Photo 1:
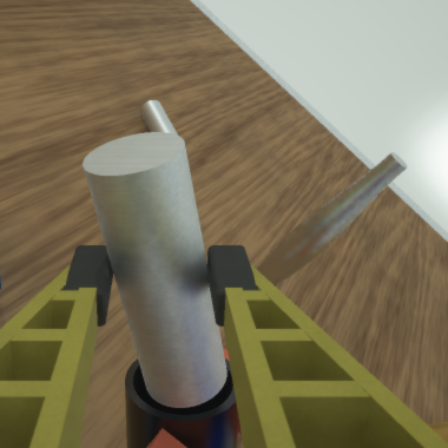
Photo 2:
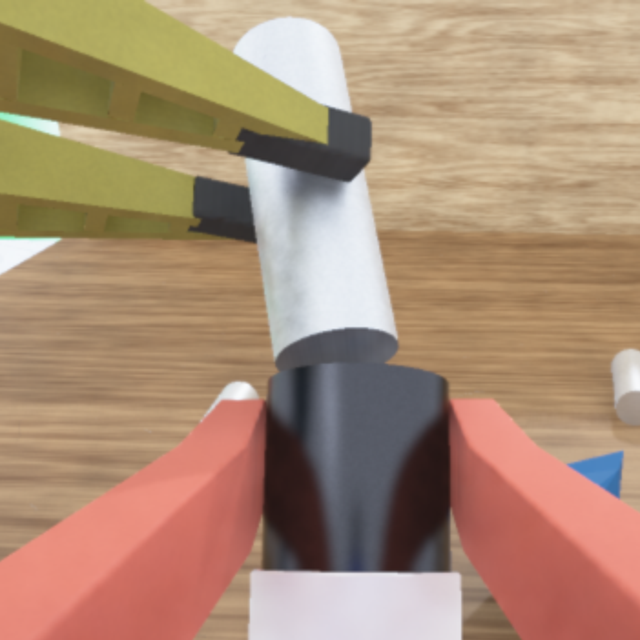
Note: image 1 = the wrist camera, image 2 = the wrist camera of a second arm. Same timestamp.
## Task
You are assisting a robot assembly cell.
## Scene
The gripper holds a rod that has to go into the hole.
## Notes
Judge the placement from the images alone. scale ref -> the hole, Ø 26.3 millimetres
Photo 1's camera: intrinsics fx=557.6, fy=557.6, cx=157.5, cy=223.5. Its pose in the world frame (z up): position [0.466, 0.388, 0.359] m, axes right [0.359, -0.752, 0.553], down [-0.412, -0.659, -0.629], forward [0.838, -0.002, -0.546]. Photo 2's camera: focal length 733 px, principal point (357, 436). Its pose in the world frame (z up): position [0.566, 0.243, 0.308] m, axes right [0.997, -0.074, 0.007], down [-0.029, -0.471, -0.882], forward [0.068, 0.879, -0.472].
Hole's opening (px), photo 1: (182, 379)
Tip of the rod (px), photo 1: (185, 375)
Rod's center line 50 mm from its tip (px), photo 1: (145, 202)
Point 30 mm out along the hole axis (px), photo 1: (185, 278)
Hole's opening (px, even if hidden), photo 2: (358, 386)
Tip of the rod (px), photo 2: (337, 356)
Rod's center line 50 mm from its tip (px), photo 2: (294, 112)
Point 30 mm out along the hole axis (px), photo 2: (360, 219)
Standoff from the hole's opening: 5 mm
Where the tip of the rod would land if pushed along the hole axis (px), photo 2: (336, 382)
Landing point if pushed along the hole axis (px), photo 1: (185, 390)
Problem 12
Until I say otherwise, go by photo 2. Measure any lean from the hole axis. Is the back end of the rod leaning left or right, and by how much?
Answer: Left, 10°
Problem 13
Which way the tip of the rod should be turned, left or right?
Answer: It should be turned to the left.
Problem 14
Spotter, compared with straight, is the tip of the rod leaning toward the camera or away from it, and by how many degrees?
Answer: Toward the camera, 8°
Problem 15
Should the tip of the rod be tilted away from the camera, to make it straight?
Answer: Yes
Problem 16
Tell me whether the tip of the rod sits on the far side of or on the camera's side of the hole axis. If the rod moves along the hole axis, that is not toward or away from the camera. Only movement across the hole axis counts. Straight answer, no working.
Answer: Camera's side
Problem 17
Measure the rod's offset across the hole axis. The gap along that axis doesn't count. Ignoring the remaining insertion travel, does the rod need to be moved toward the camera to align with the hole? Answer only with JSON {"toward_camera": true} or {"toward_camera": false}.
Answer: {"toward_camera": false}
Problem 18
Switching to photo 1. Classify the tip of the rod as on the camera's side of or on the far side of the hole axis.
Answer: Camera's side
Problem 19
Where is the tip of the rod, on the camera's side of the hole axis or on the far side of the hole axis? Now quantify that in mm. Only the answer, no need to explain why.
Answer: Camera's side, 4 mm
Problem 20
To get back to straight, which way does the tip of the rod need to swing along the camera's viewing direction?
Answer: Toward the camera
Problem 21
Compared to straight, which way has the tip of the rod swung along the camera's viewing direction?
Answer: Away from the camera
